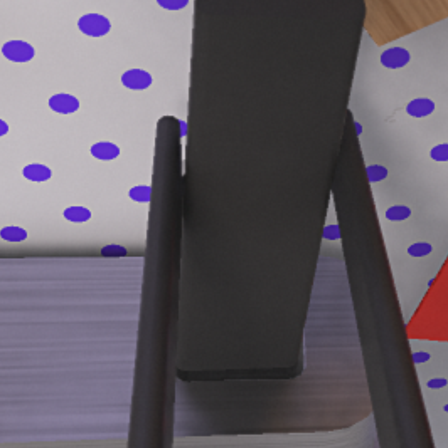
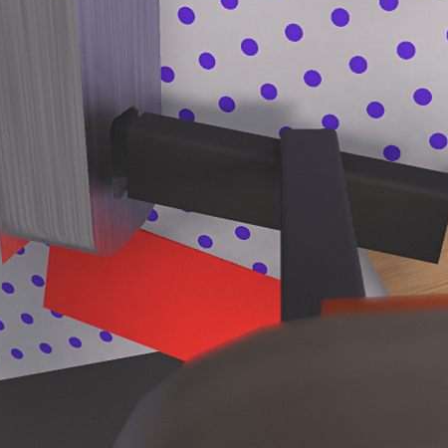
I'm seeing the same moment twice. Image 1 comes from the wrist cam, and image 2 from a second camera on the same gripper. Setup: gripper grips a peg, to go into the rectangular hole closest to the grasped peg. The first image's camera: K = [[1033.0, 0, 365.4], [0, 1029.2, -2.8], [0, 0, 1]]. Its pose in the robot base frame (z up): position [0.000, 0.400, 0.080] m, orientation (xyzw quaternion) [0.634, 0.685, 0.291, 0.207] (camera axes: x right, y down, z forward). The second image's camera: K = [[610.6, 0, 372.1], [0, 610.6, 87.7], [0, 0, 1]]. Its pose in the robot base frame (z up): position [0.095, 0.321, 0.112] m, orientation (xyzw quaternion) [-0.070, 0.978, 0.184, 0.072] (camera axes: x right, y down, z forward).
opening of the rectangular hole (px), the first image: [239, 346]
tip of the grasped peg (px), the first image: [236, 340]
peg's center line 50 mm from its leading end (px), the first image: [259, 154]
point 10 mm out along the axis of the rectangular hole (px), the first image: [241, 316]
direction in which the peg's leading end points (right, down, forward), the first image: [-0.15, 0.77, 0.62]
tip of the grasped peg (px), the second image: [137, 155]
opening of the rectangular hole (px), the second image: [126, 152]
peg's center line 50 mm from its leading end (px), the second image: [322, 193]
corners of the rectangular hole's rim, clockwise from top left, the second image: [110, 122], [137, 103], [140, 179], [114, 203]
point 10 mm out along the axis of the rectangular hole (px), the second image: [161, 159]
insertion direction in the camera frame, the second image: [-0.98, -0.16, 0.12]
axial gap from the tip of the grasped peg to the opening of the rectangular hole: 3.9 mm
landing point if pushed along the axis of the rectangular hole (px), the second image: [123, 152]
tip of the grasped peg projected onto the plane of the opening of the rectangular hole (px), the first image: [236, 351]
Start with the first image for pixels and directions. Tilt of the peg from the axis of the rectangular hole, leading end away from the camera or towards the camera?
towards
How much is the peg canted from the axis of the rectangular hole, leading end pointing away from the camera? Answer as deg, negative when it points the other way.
-2
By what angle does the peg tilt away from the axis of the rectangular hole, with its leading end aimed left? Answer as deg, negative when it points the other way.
2
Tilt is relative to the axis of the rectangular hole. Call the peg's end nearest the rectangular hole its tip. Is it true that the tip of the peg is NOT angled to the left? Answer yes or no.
no
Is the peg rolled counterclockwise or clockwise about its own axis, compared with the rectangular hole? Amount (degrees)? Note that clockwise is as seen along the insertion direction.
counterclockwise, 2 deg
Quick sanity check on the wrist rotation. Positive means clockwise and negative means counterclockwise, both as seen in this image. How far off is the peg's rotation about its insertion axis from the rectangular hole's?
-2°
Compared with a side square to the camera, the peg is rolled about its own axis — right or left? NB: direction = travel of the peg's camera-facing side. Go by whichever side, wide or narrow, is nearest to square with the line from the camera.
right
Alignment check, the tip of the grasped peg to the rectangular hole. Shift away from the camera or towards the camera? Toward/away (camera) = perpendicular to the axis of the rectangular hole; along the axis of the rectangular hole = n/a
away
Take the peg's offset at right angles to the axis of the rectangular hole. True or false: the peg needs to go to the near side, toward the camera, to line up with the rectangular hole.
False
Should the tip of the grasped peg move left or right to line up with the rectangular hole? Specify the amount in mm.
right, 0.6 mm
